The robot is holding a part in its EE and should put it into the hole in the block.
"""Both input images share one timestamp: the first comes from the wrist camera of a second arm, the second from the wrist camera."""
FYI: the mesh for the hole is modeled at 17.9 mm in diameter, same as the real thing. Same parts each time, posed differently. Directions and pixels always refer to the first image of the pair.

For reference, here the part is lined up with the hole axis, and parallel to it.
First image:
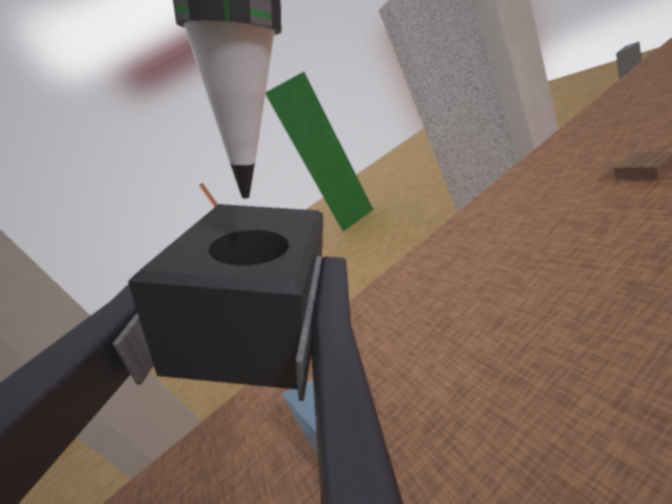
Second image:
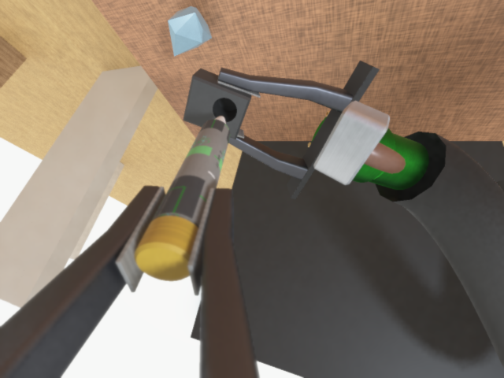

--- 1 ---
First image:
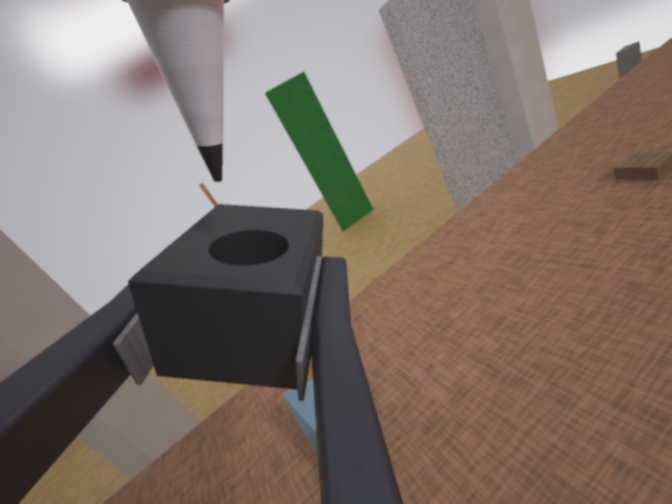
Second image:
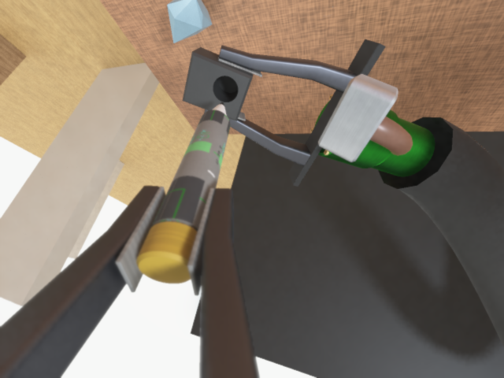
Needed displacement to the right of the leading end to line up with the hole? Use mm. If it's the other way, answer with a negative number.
5.1
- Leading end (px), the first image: x=218, y=181
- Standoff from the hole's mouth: 15.1 mm

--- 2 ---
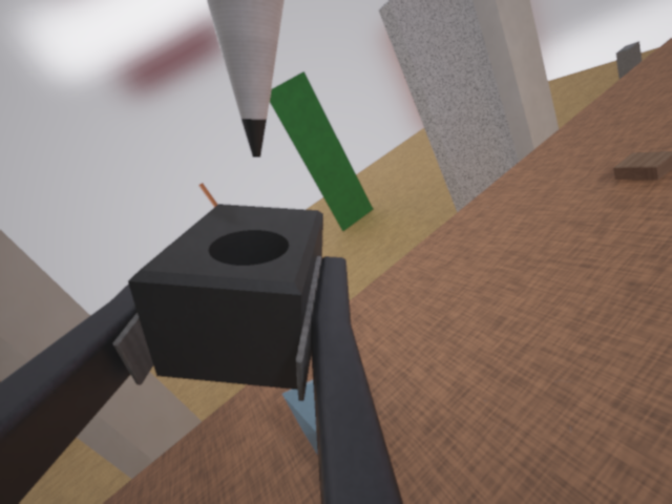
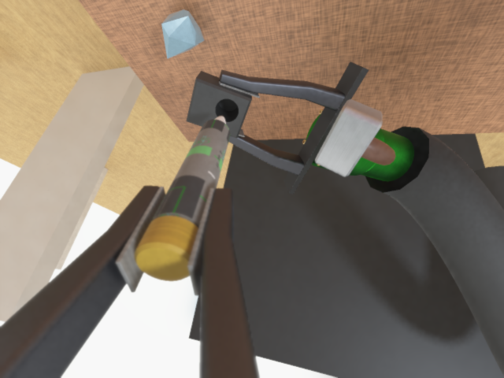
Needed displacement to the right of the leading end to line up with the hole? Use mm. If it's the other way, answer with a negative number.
-2.9
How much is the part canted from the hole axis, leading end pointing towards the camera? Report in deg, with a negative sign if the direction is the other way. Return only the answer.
4
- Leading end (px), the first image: x=256, y=157
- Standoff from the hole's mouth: 19.6 mm

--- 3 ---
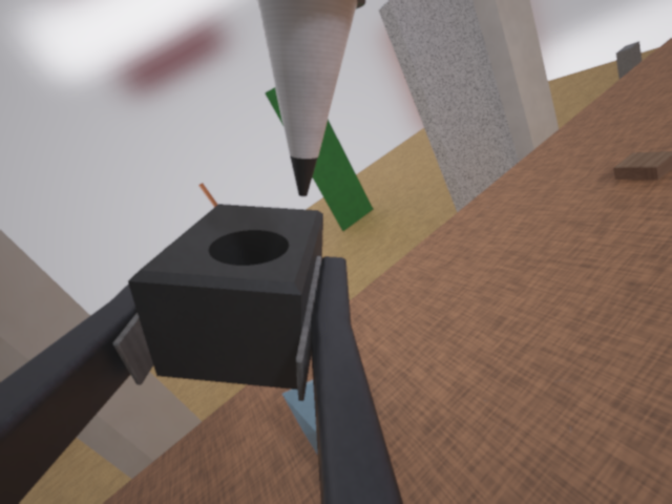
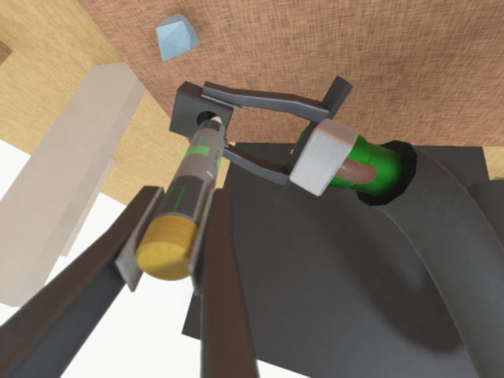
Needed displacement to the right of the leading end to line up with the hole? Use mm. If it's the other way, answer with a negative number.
-11.4
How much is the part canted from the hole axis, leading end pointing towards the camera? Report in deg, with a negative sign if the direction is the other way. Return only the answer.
0
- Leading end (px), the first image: x=302, y=195
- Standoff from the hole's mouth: 14.7 mm

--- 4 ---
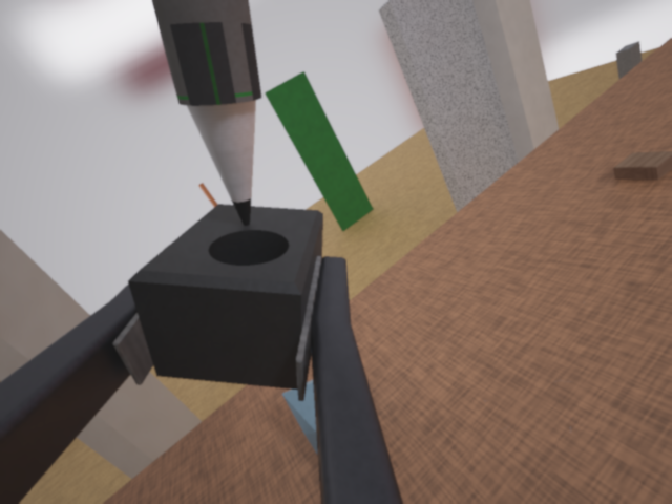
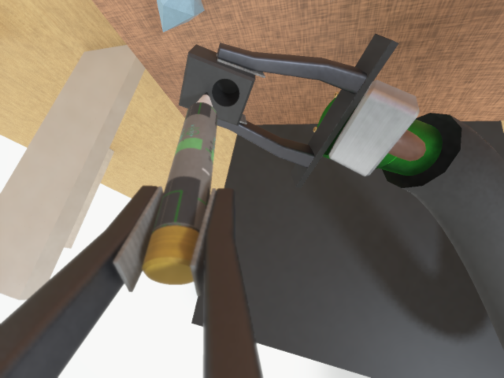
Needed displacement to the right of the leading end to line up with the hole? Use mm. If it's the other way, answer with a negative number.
0.3
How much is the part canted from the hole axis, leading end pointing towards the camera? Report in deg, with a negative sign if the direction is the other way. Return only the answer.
-3
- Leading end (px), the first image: x=246, y=224
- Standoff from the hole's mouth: 0.2 mm
